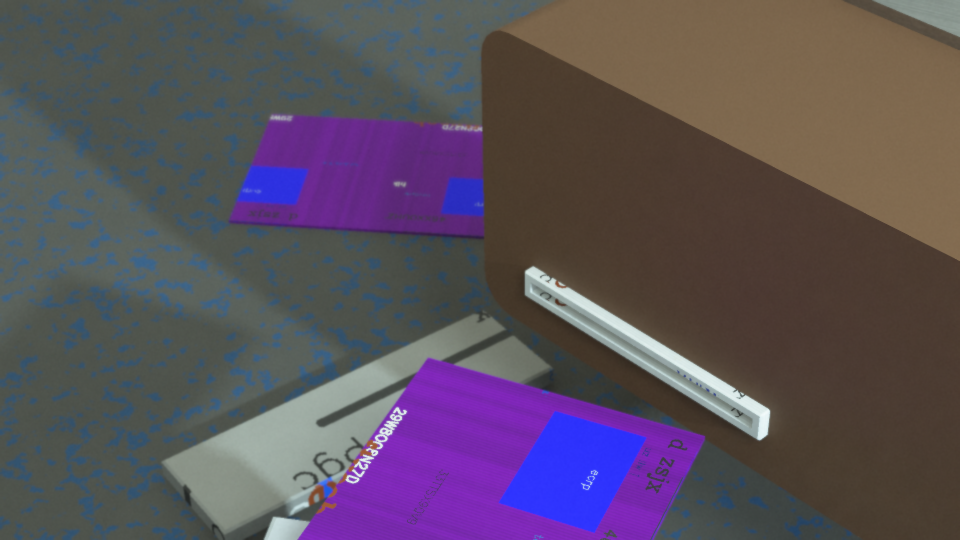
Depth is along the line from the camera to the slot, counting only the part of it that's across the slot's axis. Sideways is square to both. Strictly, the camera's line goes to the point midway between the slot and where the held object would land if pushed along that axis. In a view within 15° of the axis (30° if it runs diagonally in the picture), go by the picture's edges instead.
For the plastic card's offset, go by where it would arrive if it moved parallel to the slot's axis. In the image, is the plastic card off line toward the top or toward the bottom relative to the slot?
Toward the top
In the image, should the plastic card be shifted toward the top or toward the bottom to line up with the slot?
Toward the bottom
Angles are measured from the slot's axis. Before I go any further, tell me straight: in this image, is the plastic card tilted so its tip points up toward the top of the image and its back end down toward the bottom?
Yes
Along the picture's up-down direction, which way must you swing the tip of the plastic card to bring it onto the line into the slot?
Downward
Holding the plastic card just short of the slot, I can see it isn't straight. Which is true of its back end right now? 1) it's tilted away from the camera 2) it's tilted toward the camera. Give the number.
2
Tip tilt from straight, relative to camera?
13° away from the camera.
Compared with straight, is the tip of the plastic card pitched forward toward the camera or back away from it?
The tip is pitched back away from the camera.
